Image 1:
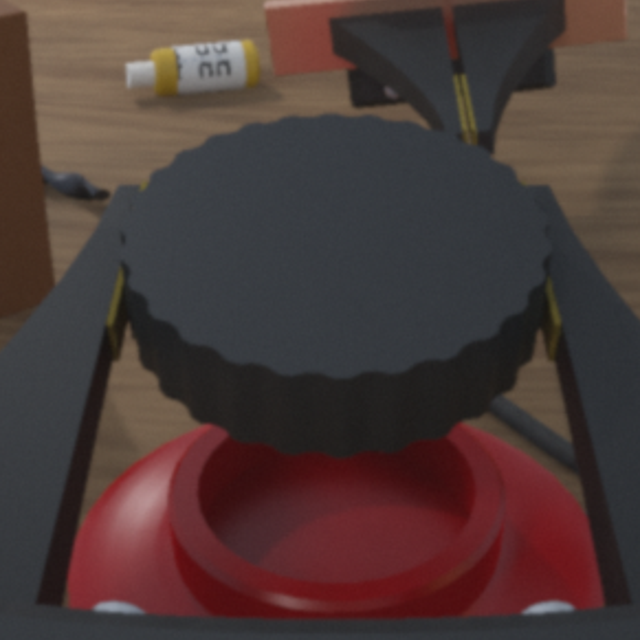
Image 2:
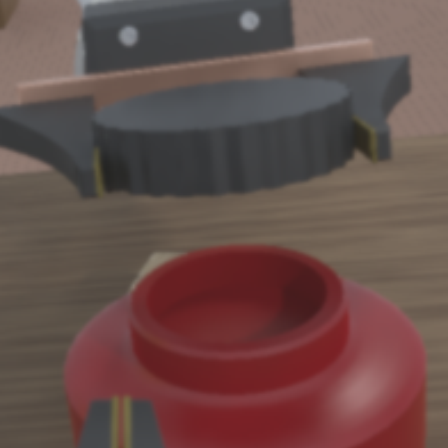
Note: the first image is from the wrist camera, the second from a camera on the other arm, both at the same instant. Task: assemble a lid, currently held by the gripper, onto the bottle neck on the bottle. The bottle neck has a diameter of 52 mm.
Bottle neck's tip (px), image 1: (336, 485)
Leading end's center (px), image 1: (335, 303)
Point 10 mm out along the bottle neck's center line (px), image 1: (336, 436)
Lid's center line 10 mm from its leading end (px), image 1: (335, 247)
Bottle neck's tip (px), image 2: (235, 293)
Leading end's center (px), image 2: (225, 162)
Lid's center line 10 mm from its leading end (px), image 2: (221, 118)
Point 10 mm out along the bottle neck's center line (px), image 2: (232, 256)
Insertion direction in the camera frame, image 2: [0.12, 0.90, 0.41]
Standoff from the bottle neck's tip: 33.8 mm
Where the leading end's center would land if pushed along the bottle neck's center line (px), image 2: (236, 293)
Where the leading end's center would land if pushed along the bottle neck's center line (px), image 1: (335, 485)

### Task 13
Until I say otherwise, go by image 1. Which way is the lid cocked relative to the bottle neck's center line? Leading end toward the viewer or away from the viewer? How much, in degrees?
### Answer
Away, 9 deg

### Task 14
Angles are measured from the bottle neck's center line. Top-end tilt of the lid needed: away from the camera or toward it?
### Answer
The top end needs tilting 9° away from the camera.

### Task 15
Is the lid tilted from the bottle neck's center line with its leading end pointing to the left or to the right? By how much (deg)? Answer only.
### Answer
0 deg
